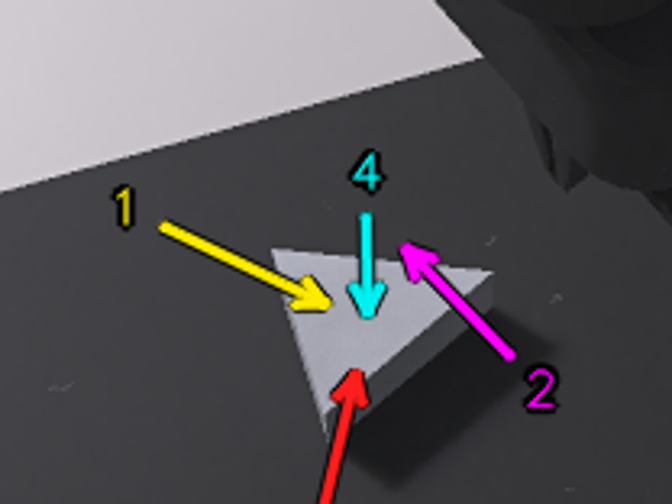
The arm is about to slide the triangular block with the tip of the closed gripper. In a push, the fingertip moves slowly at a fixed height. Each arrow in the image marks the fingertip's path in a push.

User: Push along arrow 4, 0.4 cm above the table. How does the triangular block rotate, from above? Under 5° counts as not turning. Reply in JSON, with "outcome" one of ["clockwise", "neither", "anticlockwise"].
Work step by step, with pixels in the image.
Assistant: The push goes from (365, 216) to (367, 312).
In the image, it goes mostly down.
The center of mass is at (365, 327). Projected to the push's height, it's at (366, 338).
The push's line passes through the center of mass.
Pushing down, through the center of mass, slides it with almost no turn.
Answer: {"outcome": "neither"}
